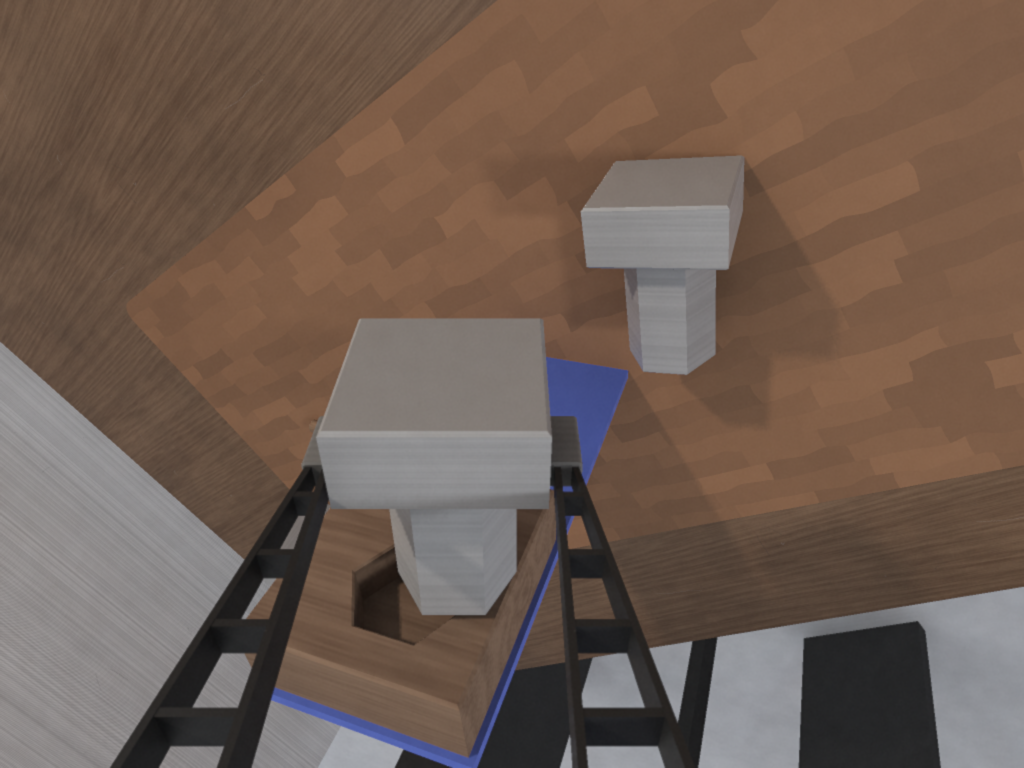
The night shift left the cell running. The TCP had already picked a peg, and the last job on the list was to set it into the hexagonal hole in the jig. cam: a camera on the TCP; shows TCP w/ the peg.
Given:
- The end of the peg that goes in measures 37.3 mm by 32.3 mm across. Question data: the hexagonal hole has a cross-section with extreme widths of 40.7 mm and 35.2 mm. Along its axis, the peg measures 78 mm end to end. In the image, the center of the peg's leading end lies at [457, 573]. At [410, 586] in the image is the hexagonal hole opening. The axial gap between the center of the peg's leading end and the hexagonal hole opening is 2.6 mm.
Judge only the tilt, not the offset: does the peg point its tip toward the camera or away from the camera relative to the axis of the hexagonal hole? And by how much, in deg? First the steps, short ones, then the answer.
If it were straight, the peg would be seen about 38° from end-on
It's seen about 40° from end-on
Its back end leans 40 - 38 = 2° away from the camera, so its tip points toward the camera
Final answer: 2 degrees toward
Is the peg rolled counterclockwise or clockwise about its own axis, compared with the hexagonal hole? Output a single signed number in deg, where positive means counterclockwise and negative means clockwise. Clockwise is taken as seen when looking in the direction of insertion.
20
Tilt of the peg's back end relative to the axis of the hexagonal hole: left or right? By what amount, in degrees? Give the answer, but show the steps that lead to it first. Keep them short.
Tip at [457, 573]
50 mm back along its center line: [449, 453]
If it were straight, that would be at [439, 457]
The difference has a component of 10.9 px right
At about 3.67 px/mm, that's 10.9 / 3.67 = 3.0 mm
Its back end leans asin(3.0 / 50) = 3° that way, so its tip points left
Final answer: 3 degrees right
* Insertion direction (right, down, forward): [0.05, 0.80, 0.60]
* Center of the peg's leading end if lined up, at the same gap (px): [408, 581]
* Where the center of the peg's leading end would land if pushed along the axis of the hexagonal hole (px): [458, 578]
